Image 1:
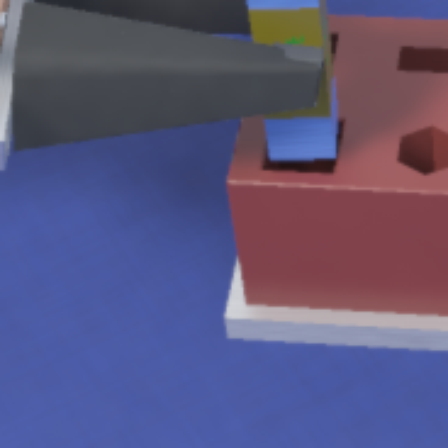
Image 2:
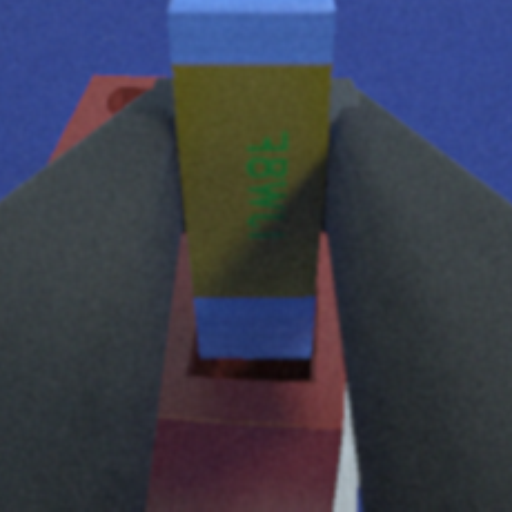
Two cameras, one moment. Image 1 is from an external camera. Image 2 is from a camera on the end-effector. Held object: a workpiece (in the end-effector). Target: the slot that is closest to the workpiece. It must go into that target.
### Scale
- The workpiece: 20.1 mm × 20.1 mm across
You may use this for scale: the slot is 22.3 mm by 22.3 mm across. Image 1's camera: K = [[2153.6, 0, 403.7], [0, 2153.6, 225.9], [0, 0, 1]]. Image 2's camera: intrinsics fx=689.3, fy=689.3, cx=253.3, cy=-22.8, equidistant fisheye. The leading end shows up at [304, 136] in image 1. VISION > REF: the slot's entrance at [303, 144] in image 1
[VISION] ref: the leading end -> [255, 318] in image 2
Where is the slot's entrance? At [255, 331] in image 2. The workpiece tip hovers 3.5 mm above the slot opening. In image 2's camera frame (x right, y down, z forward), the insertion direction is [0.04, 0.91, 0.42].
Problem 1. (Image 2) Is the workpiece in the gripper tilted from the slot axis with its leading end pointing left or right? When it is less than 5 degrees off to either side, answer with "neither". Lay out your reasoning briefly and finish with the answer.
Leading end at [255, 318]
50 mm back along its center line: [253, 114]
If it were straight, that would be at [240, 114]
The difference has a component of 12.4 px right
At about 6.77 px/mm, that's 12.4 / 6.77 = 1.8 mm
Its top leans asin(1.8 / 50) = 2° that way, so its leading end points left
Final answer: neither

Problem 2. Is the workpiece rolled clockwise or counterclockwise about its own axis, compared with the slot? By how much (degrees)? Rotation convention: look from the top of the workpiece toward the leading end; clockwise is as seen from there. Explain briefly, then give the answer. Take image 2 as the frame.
Across its leading end, its midline runs from [207, 317] to [303, 317]
Matched to the slot, that would run from [207, 314] to [303, 320]
So it's rolled about 5° counterclockwise
Final answer: 5 degrees counterclockwise
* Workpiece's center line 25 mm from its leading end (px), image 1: [297, 80]
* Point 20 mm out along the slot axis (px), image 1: [297, 98]
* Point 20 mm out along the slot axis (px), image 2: [251, 266]
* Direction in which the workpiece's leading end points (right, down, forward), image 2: [0.01, 0.91, 0.42]
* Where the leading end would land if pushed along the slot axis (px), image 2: [256, 328]
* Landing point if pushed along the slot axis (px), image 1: [305, 144]
